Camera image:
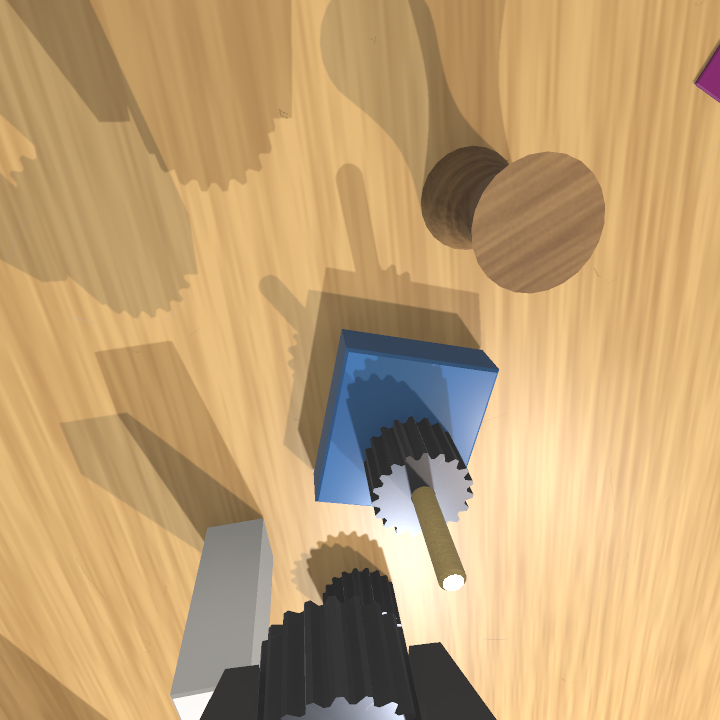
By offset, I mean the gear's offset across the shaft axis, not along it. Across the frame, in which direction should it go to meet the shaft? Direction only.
right
